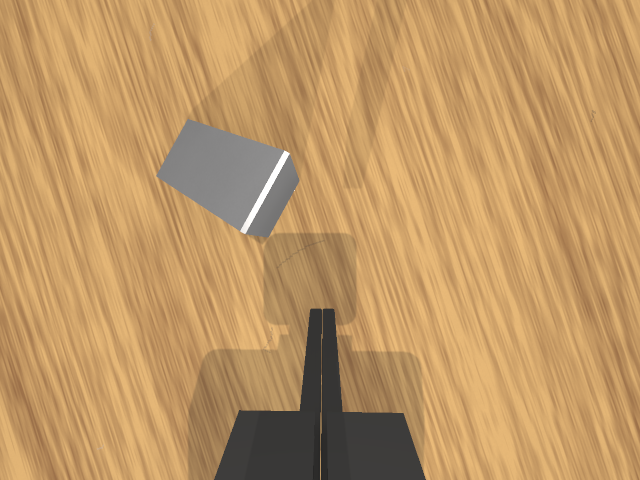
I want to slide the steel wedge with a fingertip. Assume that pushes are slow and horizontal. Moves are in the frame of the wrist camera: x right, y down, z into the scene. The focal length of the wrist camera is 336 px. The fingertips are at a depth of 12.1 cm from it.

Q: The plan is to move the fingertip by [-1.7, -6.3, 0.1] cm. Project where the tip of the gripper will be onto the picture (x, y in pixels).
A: [274, 160]

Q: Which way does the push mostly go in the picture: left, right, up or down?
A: up

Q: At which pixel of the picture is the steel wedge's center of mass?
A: [236, 181]

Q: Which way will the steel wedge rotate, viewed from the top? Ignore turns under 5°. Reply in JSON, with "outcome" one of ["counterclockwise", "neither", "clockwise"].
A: {"outcome": "counterclockwise"}
